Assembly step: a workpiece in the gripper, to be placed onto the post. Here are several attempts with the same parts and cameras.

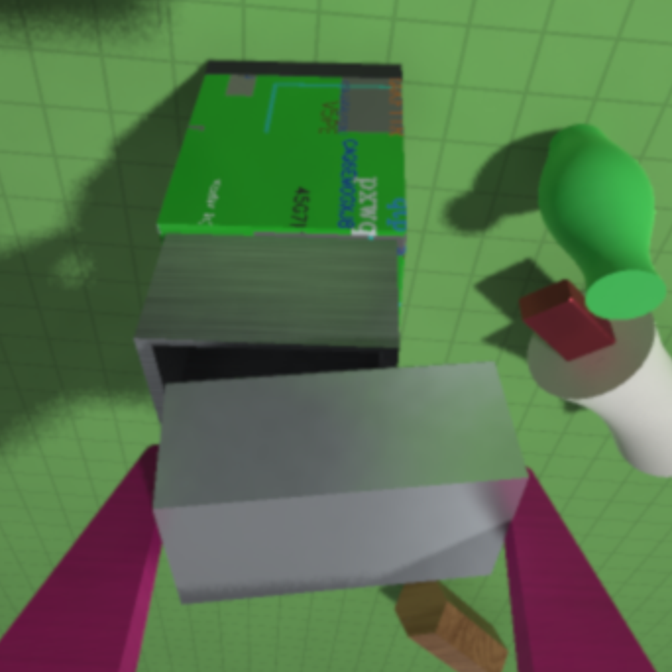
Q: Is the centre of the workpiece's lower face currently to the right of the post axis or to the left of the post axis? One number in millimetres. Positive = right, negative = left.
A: +9.5
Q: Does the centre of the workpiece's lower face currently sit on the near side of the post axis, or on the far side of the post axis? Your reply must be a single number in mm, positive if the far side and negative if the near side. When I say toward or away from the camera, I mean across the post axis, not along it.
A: -2.4
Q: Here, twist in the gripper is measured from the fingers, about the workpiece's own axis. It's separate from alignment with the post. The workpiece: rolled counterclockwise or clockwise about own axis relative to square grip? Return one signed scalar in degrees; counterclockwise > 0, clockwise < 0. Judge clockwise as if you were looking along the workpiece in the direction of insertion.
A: 0
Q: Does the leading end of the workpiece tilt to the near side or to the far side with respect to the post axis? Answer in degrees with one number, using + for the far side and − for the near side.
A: +1

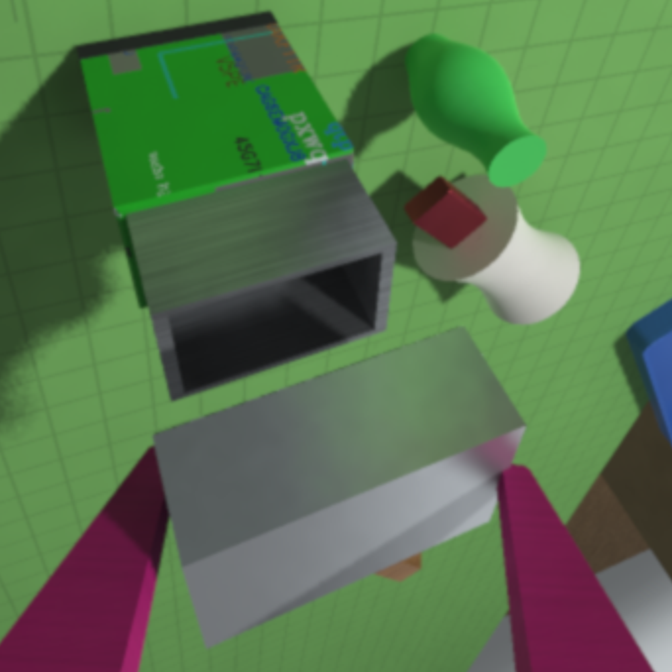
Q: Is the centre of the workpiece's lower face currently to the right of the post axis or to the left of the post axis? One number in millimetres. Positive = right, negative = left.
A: -0.9
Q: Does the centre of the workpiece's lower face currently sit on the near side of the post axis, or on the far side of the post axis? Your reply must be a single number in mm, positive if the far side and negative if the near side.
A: +2.0
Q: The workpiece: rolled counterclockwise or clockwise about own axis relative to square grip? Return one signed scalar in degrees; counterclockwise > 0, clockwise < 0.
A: 0
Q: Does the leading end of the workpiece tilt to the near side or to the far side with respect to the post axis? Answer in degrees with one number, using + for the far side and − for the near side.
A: 0

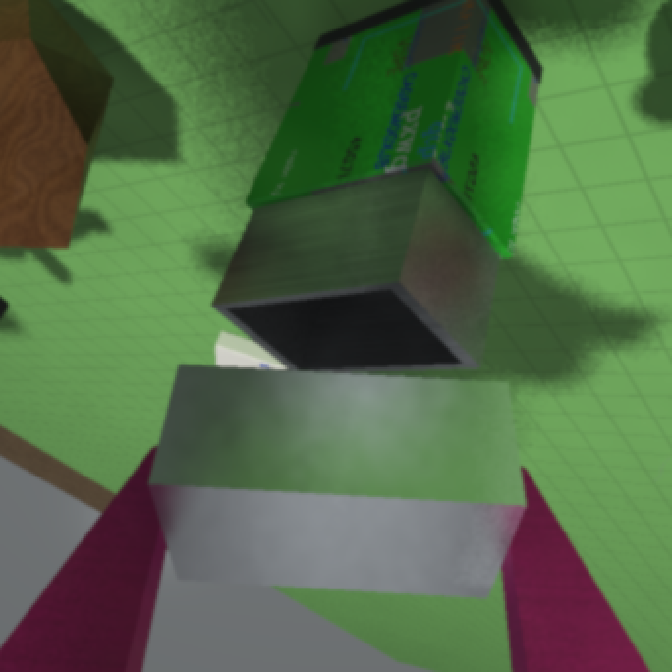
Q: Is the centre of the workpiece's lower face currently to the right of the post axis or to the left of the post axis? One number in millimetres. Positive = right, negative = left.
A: +4.1
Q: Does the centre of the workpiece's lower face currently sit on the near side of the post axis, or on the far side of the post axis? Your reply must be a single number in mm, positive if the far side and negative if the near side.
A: -1.7
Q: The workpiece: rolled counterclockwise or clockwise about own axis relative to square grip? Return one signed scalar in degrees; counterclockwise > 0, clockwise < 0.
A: 0
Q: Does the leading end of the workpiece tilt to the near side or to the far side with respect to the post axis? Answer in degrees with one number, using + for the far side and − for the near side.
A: +11

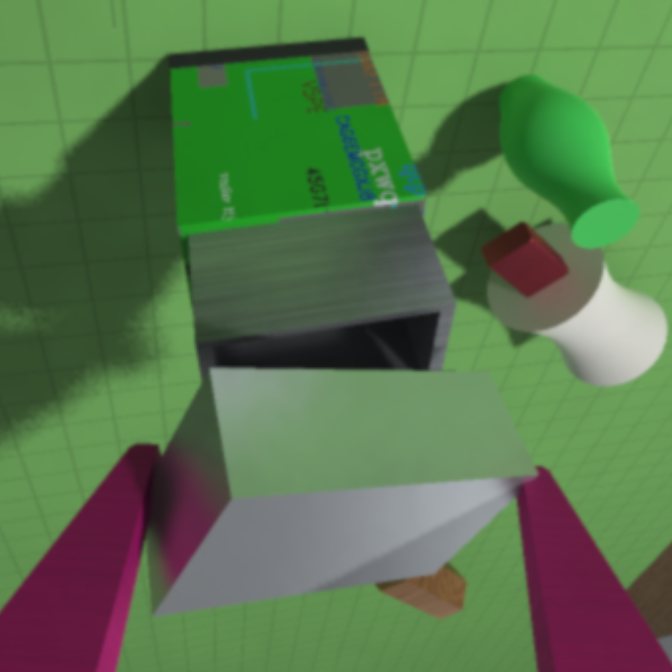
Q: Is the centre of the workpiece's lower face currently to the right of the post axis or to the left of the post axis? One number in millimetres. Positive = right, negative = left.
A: -3.0
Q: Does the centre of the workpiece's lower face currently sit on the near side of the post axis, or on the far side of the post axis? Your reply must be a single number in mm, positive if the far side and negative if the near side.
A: -0.4
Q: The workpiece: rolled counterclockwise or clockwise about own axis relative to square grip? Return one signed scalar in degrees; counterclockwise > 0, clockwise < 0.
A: -24
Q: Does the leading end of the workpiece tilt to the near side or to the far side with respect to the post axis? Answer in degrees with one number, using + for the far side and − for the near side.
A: 0

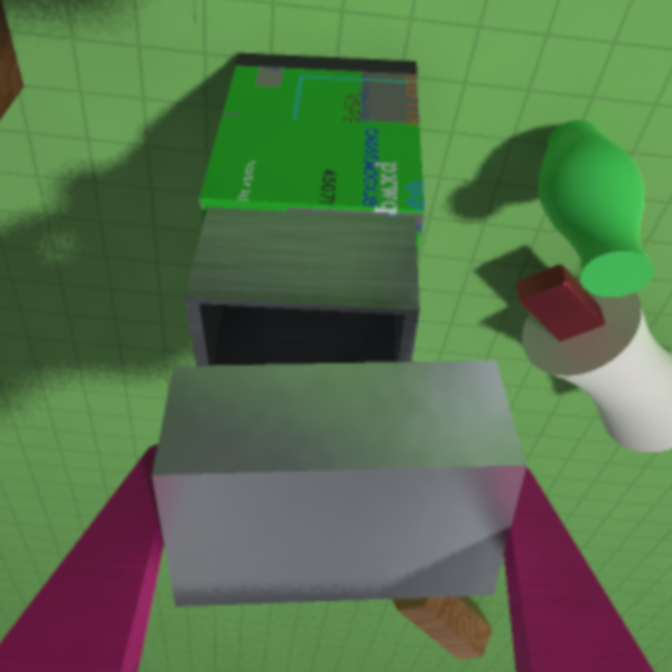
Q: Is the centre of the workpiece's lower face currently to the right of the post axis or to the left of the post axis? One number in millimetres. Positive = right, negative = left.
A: +6.1
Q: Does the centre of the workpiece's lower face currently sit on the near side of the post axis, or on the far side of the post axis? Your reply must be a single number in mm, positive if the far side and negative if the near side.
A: -7.8
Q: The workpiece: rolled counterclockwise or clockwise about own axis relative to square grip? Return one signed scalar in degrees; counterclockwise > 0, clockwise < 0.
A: 0
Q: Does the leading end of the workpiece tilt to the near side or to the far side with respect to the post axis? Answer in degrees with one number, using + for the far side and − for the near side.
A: +9

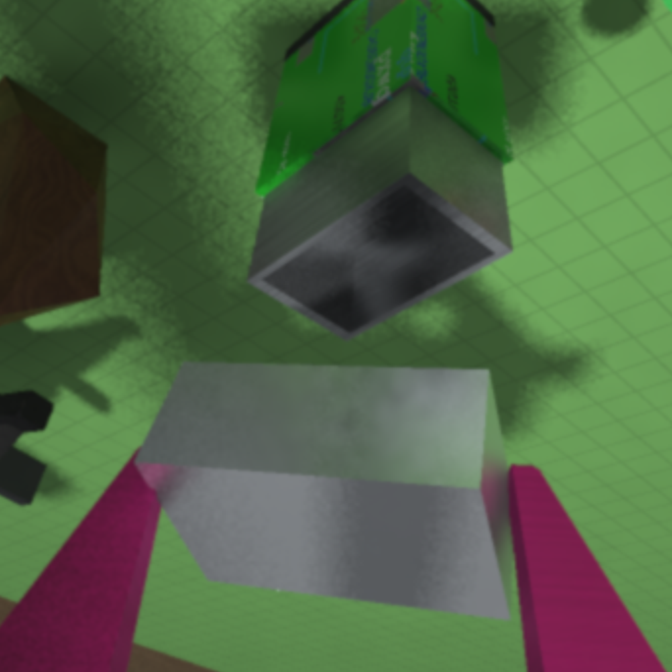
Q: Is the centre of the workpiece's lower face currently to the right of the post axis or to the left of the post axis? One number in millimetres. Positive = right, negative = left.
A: -2.1
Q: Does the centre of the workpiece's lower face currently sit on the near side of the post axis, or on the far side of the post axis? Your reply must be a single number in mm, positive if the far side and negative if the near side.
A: +6.6
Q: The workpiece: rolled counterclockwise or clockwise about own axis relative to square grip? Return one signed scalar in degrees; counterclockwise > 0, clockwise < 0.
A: +16
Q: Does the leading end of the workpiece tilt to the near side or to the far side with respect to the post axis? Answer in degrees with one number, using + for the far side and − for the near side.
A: +6

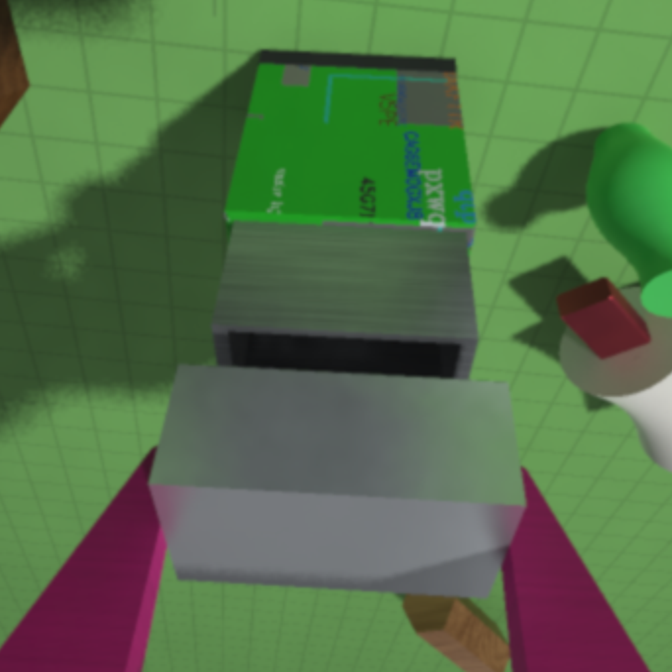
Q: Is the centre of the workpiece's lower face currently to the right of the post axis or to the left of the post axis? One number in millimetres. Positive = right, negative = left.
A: 0.0
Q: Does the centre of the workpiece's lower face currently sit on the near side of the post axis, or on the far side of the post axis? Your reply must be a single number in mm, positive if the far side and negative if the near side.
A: 0.0
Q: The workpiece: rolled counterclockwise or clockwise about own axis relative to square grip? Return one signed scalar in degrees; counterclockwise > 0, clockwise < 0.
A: 0
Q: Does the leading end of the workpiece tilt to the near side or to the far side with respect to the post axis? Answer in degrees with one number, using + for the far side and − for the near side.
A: 0

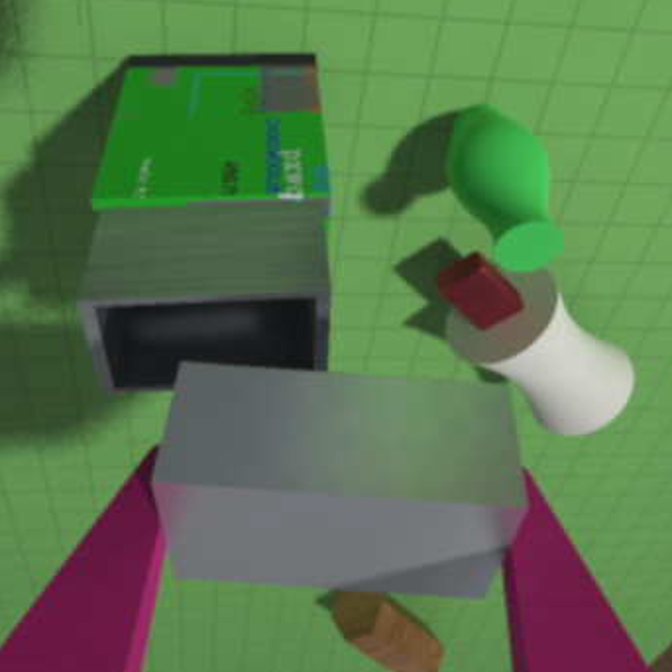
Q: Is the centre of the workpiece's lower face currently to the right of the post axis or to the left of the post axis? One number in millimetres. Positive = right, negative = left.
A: +19.4
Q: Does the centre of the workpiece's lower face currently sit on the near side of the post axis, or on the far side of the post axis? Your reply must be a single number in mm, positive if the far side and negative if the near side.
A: -1.8
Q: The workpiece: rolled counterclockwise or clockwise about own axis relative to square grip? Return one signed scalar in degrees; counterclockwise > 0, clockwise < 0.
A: -1
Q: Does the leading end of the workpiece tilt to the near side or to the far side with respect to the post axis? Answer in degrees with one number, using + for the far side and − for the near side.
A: -3
